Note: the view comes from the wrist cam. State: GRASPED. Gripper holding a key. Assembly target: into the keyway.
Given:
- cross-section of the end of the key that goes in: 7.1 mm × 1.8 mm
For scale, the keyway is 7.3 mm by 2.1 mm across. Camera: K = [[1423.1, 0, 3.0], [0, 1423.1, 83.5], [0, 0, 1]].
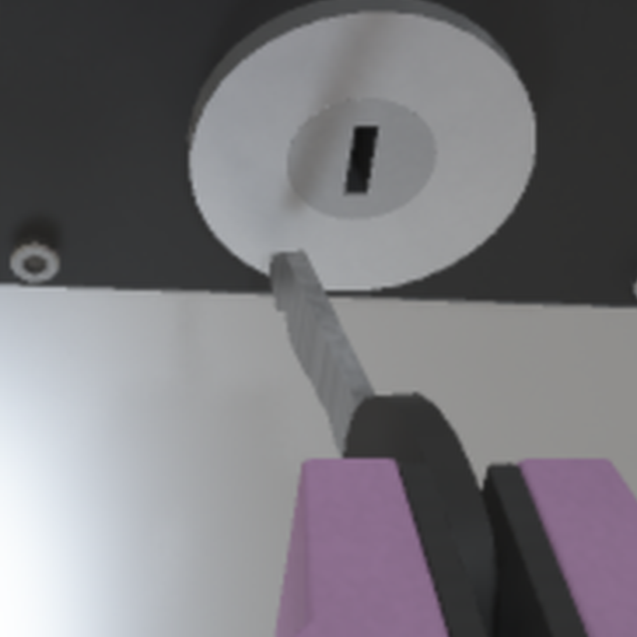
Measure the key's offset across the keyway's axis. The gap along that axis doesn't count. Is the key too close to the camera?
No.

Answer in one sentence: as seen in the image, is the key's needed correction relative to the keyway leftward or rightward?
Its needed correction is rightward.

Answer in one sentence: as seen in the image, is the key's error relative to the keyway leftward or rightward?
Its error is leftward.

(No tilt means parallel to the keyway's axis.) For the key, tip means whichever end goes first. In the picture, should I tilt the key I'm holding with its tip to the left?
No

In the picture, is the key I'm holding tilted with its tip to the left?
Yes
